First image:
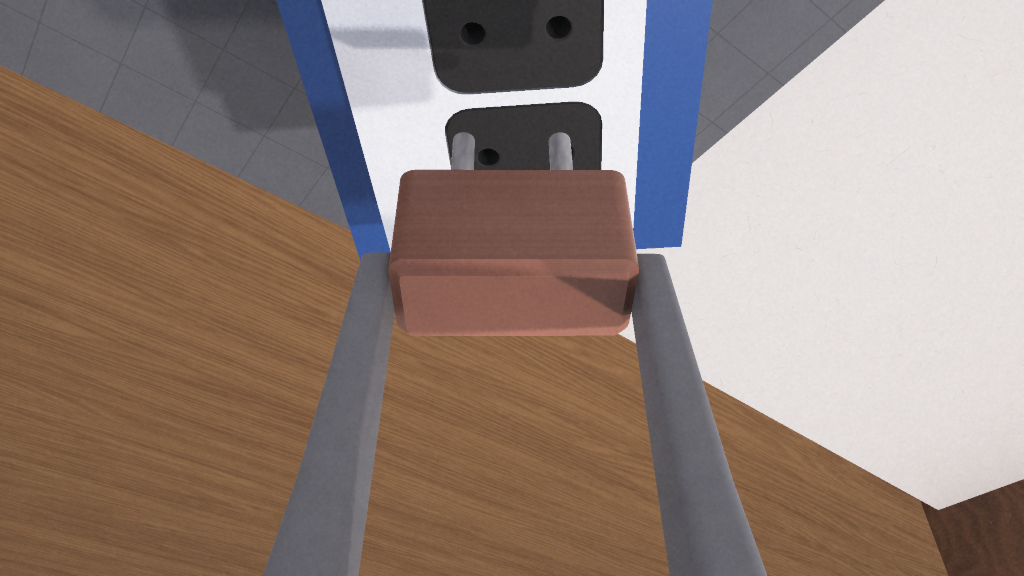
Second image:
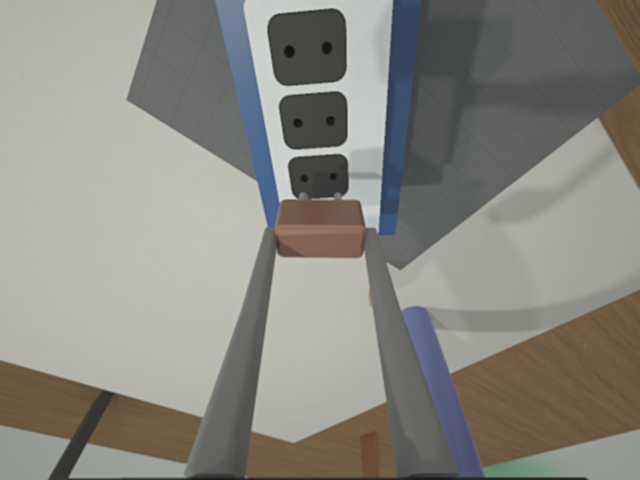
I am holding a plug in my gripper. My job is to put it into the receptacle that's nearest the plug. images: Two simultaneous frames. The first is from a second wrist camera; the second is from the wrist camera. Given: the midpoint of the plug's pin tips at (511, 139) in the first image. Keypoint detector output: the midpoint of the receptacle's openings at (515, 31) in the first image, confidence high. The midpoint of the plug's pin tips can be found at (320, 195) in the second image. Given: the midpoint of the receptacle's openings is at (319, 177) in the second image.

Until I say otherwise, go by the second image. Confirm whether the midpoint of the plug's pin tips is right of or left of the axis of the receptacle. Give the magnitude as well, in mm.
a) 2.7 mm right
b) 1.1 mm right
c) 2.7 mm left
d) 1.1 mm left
b

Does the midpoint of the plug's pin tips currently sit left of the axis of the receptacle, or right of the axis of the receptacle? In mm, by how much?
right, 1.1 mm

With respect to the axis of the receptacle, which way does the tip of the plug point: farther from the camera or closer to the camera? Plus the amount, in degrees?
0 degrees

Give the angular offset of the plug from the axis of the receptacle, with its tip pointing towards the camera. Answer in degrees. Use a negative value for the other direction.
0

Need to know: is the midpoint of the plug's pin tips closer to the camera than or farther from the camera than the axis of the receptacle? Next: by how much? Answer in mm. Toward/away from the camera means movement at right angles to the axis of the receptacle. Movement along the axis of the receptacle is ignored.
closer, 4.9 mm

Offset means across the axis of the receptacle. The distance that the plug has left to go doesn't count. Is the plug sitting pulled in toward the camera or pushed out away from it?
Pulled in toward the camera, 4.9 mm.

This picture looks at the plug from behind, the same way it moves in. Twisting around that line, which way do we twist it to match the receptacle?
Counterclockwise.
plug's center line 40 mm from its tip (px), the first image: (513, 291)
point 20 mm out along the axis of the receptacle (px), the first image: (516, 84)
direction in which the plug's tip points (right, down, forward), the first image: [-0.01, -0.75, 0.66]
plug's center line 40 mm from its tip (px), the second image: (320, 240)
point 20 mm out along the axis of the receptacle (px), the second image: (318, 192)
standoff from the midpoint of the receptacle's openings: 31.7 mm
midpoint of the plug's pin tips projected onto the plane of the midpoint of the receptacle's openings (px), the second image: (320, 170)
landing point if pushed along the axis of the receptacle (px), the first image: (510, 50)
